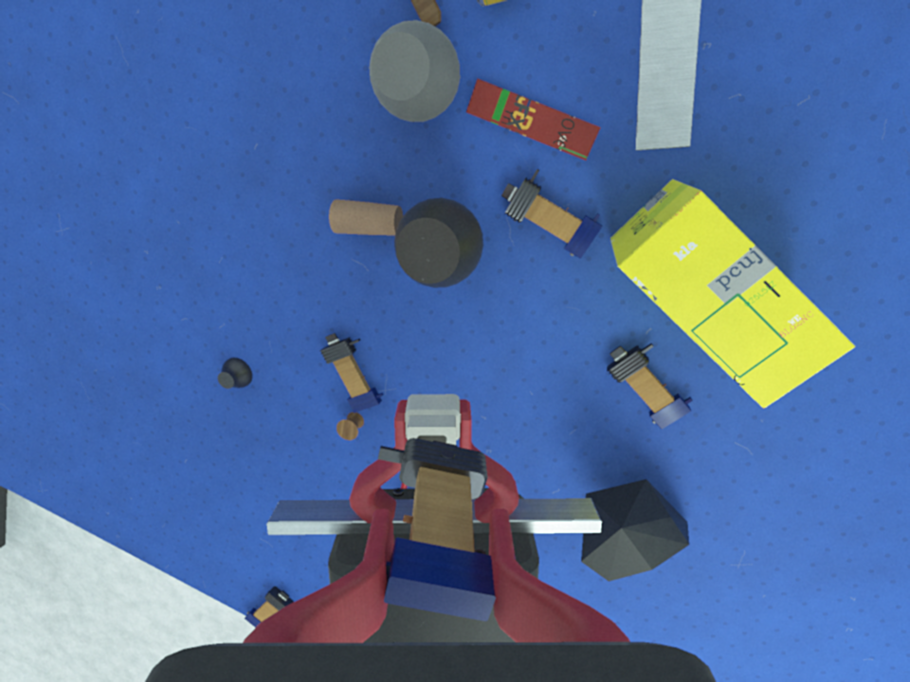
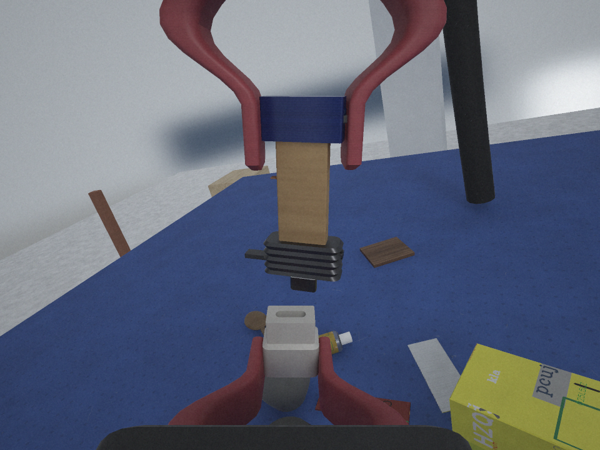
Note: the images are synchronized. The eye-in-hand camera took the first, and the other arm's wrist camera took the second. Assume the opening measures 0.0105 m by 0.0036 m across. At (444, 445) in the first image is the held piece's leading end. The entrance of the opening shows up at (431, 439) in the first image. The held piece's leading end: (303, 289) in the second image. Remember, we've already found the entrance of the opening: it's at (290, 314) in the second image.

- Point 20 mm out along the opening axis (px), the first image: (429, 473)
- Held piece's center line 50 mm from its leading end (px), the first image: (440, 555)
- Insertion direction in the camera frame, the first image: [-0.01, -0.34, 0.94]
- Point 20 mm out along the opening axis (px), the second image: (290, 263)
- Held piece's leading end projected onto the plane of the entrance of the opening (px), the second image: (303, 309)
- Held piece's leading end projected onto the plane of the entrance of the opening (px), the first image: (444, 432)
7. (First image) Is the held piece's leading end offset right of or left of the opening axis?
Right
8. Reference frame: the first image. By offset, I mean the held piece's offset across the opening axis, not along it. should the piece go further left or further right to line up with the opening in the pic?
further left
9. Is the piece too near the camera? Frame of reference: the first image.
Yes
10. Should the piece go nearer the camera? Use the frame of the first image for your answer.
No
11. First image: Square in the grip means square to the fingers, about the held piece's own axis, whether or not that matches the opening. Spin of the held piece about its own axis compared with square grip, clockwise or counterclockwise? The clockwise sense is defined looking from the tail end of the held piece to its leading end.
Clockwise
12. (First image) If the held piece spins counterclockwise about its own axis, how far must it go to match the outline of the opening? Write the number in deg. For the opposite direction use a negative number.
14
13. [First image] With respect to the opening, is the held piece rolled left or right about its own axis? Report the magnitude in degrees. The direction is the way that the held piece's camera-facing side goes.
Right, 14°
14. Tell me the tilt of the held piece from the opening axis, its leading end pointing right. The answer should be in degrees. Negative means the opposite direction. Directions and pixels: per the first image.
0
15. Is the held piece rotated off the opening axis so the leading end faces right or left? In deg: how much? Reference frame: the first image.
0°
